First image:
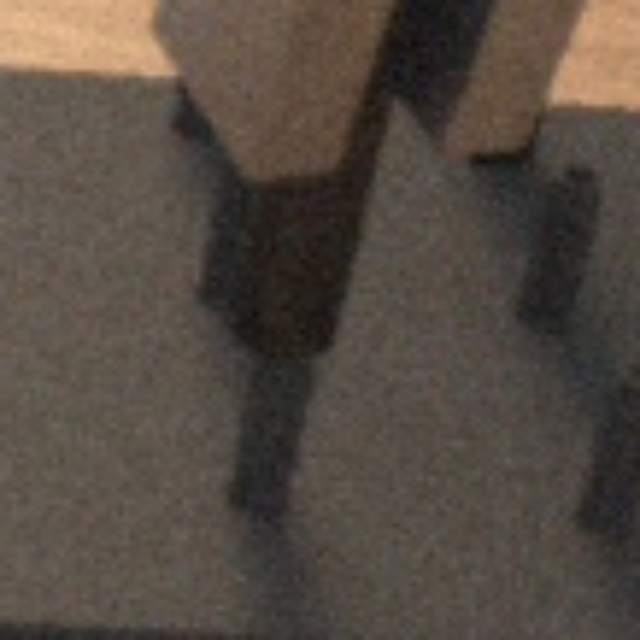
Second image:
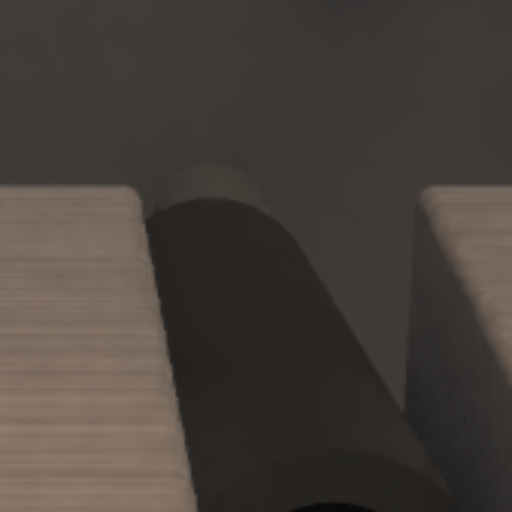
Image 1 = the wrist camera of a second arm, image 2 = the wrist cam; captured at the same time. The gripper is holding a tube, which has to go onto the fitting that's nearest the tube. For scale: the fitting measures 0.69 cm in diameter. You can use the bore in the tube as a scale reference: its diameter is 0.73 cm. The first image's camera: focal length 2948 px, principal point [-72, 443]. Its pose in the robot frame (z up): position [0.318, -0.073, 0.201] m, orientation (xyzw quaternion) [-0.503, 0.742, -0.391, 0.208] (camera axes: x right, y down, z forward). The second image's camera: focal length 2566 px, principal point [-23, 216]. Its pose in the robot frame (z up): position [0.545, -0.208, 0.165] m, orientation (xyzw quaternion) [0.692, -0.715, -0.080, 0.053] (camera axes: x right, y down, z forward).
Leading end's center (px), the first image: [280, 330]
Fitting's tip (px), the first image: [287, 350]
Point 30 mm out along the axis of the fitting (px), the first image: [337, 91]
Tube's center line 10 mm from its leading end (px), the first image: [300, 246]
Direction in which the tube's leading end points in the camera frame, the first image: [-0.12, 0.79, 0.60]
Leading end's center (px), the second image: [208, 301]
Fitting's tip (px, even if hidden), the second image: [229, 288]
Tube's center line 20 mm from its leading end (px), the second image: [248, 401]
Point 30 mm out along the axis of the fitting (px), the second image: [273, 445]
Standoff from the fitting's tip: 3 mm
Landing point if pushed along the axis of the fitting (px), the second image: [205, 289]
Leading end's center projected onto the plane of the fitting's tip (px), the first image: [276, 352]

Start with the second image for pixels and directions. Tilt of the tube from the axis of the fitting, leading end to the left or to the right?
Left

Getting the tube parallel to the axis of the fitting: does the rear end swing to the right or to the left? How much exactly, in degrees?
Left, 2 deg

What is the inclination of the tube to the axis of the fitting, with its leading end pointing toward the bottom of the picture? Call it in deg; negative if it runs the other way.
0

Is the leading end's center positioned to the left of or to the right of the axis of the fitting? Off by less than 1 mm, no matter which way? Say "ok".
Left

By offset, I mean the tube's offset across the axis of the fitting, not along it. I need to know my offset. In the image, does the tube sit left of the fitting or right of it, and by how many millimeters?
Left of it, 1 mm

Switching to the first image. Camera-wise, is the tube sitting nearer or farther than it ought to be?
nearer

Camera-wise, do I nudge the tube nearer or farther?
farther

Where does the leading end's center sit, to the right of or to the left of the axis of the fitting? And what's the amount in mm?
Left, 1 mm

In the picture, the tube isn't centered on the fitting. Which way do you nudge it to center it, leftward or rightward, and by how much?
Rightward, 1 mm
